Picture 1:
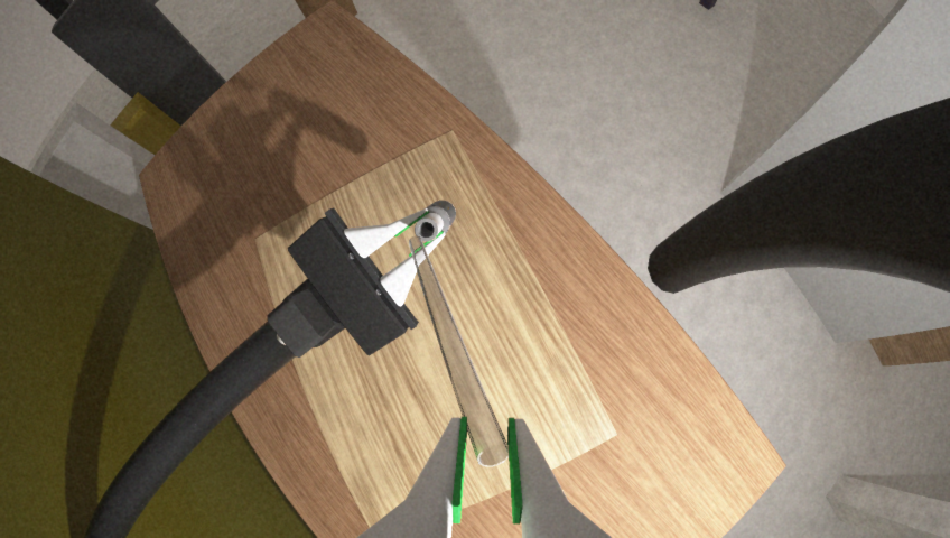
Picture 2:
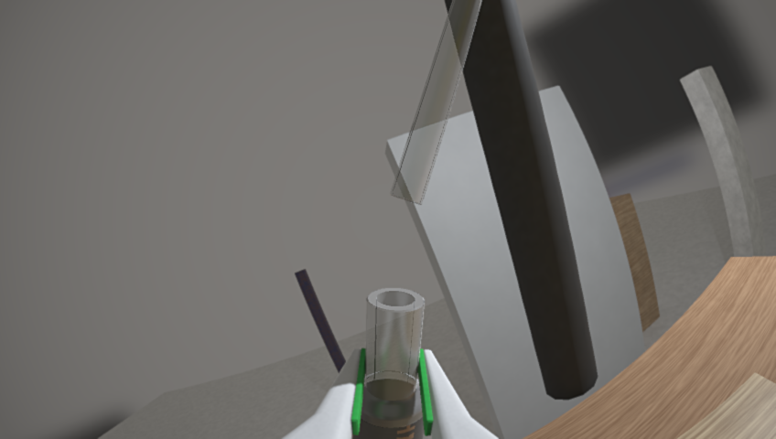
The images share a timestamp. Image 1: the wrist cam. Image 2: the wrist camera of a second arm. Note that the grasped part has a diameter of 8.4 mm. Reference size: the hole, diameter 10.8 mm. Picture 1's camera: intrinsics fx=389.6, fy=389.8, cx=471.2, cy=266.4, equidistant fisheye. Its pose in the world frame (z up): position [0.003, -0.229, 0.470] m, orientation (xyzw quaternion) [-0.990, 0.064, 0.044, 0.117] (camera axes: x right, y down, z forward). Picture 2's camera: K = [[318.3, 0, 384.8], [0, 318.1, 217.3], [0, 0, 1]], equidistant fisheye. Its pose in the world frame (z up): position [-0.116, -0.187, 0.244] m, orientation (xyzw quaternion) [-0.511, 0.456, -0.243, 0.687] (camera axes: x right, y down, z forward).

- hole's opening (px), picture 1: (426, 229)
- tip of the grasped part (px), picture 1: (415, 242)
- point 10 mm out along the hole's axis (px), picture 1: (423, 232)
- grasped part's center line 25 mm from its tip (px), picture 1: (420, 256)
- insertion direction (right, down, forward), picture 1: [0.04, -0.25, 0.97]
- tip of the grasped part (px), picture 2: (405, 199)
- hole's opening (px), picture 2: (395, 298)
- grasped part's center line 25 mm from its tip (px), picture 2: (434, 107)
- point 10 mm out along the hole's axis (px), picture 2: (397, 264)
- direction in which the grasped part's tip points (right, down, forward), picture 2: [-0.31, 0.95, 0.02]
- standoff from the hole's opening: 28.0 mm
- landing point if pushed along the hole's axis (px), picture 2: (400, 304)
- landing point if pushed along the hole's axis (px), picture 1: (422, 234)
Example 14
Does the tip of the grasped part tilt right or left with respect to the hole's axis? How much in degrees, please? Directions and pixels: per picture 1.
16° left
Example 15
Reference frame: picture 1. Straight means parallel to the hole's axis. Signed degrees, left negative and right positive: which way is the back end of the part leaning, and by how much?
+16°
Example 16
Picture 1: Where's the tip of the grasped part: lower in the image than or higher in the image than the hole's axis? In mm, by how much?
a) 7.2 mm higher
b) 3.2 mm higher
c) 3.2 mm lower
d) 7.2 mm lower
c
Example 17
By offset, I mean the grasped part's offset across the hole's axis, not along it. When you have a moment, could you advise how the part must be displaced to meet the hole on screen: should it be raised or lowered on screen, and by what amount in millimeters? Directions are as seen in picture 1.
Raised, 3.2 mm
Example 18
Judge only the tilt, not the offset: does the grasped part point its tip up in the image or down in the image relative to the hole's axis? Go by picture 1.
up
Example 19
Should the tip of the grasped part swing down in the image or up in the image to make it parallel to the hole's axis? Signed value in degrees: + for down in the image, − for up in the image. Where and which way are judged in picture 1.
8
